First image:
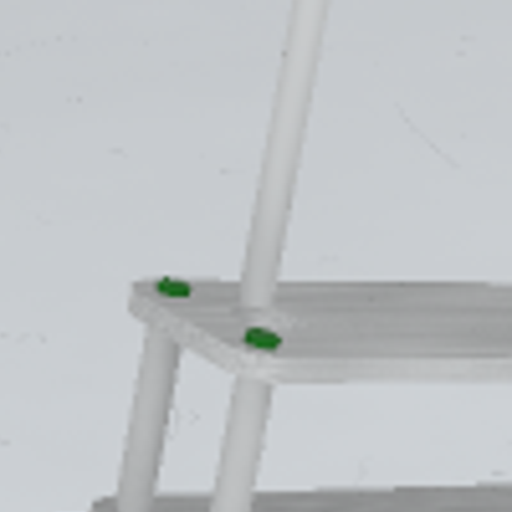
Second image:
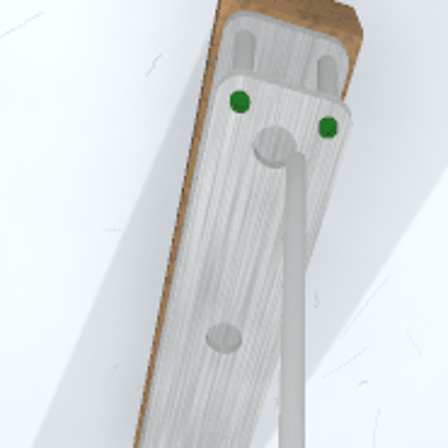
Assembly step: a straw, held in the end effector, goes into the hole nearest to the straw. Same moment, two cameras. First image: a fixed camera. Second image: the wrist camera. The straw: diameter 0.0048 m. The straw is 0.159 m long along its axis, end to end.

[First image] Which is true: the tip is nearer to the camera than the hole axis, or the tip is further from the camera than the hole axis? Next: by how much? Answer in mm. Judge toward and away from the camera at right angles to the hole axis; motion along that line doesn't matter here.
further, 5 mm
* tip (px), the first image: [254, 302]
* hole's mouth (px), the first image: [268, 318]
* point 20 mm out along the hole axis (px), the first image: [296, 168]
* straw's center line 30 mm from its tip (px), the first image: [296, 79]
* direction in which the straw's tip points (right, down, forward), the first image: [-0.17, 0.98, 0.13]
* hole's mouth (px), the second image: [274, 147]
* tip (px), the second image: [296, 161]
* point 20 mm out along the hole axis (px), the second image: [273, 193]
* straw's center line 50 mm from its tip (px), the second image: [294, 287]
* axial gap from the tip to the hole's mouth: 0 mm
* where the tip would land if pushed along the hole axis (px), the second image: [296, 160]
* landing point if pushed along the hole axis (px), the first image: [254, 304]
